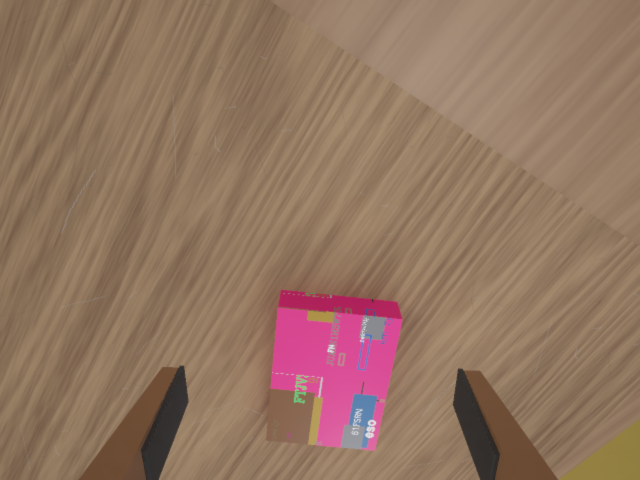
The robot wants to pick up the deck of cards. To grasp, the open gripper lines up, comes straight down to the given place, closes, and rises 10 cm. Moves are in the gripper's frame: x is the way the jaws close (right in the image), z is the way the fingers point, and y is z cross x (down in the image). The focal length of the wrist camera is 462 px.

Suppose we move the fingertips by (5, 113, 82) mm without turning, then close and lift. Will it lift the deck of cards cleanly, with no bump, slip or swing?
No.

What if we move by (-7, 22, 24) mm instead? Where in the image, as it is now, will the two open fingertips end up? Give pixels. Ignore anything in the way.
(192, 389) and (412, 391)

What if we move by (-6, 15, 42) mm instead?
(205, 343) and (408, 345)
